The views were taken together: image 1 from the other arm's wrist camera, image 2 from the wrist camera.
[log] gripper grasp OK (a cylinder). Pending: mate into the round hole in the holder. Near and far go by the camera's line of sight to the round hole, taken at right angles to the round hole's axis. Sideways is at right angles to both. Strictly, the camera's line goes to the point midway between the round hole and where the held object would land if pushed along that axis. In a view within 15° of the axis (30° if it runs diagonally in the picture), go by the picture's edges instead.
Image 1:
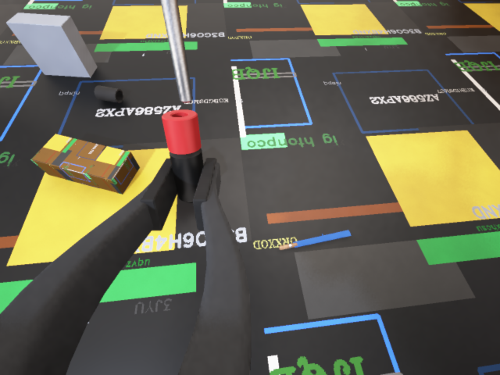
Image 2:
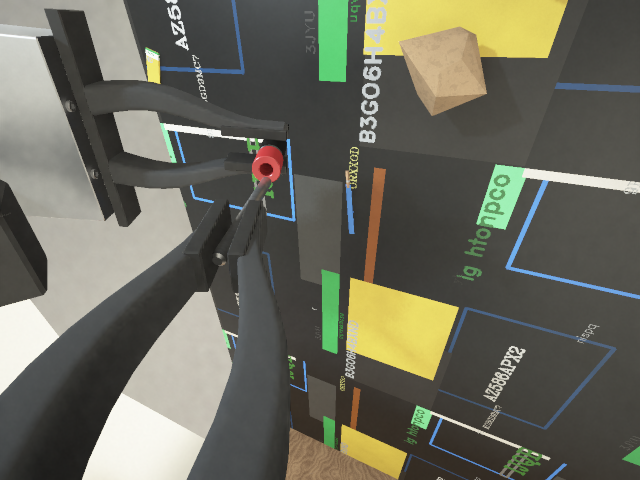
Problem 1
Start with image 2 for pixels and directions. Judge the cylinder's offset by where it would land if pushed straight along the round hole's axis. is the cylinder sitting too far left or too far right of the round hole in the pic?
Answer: too far right
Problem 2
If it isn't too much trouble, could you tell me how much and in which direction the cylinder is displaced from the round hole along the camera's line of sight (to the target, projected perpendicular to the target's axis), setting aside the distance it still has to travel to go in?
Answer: 3.0 mm away from the camera
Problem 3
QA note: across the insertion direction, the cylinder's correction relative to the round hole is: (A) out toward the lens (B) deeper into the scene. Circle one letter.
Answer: A
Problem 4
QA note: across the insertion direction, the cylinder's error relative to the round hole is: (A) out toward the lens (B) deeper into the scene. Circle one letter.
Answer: B
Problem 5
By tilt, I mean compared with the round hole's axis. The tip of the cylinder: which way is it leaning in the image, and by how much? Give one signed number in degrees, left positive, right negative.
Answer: -7°
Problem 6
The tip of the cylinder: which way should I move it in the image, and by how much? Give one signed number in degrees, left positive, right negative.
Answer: 7°
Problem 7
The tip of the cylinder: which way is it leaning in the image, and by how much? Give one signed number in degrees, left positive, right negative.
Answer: -7°
